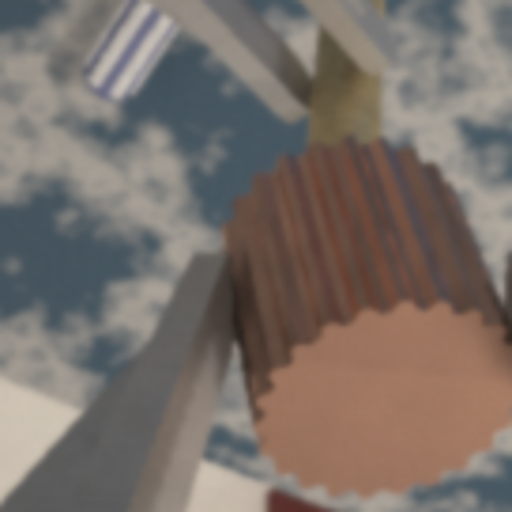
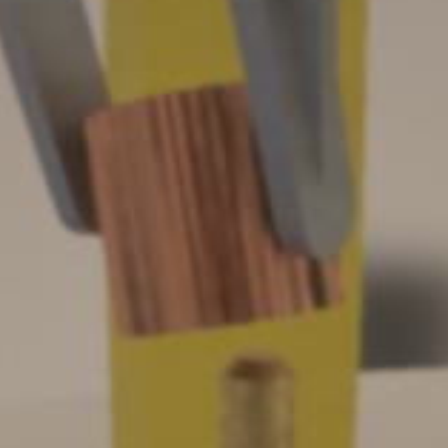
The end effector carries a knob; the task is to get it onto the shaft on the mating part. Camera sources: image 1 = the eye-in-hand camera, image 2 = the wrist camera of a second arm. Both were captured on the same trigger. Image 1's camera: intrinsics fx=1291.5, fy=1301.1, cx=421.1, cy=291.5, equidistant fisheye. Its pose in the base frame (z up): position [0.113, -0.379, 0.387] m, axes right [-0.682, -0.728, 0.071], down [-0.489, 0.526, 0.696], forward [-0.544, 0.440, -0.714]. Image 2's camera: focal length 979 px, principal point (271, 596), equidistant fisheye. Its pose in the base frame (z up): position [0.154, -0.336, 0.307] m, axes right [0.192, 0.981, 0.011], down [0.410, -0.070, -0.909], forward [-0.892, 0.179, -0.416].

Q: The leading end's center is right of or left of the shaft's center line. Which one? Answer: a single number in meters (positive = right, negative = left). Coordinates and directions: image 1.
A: +0.0001
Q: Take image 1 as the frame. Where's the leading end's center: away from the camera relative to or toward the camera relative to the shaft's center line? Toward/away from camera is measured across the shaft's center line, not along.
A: toward
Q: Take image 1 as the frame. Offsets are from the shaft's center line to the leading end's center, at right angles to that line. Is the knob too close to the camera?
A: Yes.
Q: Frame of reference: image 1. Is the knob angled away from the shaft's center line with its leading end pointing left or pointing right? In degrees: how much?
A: left, 13°
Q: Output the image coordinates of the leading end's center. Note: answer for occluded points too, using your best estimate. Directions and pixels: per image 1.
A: (341, 237)
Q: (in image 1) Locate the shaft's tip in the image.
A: (339, 241)
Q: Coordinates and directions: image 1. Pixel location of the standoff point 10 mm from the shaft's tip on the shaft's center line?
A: (336, 307)
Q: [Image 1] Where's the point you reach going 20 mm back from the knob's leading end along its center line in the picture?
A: (385, 382)
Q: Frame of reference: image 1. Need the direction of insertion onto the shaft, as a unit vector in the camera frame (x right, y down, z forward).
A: [-0.02, -0.67, 0.75]
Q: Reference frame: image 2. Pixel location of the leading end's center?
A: (231, 317)
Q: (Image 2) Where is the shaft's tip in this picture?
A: (258, 355)
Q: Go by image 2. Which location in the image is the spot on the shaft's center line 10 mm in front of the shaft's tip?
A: (261, 266)
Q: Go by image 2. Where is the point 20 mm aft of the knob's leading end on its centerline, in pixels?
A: (202, 132)
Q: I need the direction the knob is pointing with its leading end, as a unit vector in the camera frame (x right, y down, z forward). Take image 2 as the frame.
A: [0.15, 0.92, 0.35]
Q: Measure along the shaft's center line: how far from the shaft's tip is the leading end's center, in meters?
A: 0.0051 m
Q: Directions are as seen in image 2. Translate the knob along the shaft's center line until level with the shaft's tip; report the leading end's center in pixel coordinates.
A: (230, 363)
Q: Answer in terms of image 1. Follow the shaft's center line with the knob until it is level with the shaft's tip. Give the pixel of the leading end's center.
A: (342, 205)
